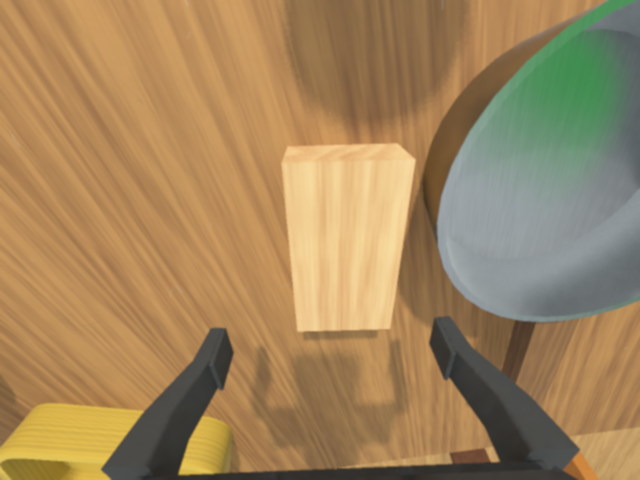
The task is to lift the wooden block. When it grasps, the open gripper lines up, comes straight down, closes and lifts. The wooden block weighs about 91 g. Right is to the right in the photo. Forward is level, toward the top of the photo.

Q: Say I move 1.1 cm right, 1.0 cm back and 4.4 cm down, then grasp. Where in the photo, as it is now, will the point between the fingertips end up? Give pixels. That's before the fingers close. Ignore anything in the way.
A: (344, 287)

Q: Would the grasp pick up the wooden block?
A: Yes

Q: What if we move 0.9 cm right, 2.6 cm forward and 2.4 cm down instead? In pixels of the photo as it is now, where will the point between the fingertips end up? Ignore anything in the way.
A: (347, 257)

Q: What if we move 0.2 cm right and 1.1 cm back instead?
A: (334, 350)

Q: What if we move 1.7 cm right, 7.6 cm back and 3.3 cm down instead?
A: (350, 371)

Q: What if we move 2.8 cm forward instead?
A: (331, 288)

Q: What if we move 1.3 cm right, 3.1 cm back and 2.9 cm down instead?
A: (349, 330)

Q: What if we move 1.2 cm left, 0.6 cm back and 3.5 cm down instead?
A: (305, 292)

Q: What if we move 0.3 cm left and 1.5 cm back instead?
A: (323, 356)
